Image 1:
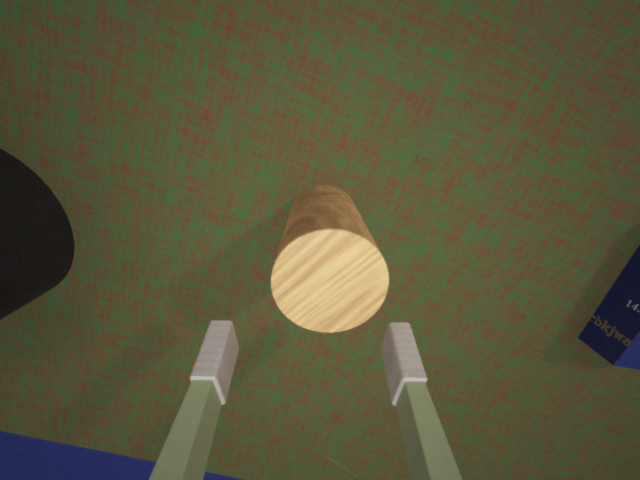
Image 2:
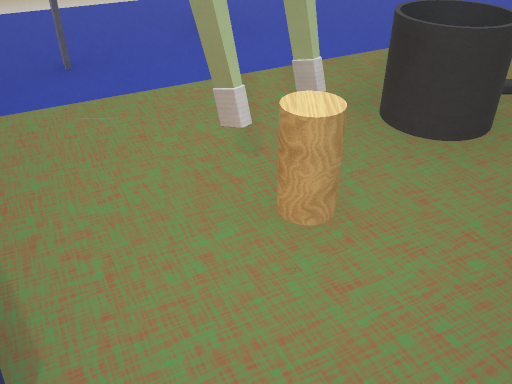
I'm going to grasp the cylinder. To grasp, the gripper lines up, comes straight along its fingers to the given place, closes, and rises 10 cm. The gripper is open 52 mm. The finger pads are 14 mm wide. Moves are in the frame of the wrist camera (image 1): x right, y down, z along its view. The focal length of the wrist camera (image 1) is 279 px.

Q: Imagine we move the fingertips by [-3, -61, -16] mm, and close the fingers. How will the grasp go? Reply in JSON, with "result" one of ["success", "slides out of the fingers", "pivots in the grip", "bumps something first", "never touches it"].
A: {"result": "never touches it"}
